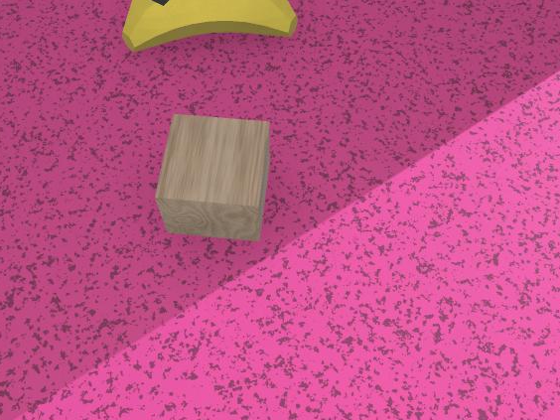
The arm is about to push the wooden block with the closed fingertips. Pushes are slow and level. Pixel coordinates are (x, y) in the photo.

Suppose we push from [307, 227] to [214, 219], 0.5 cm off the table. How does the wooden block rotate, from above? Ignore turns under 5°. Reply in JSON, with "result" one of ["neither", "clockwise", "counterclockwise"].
{"result": "clockwise"}
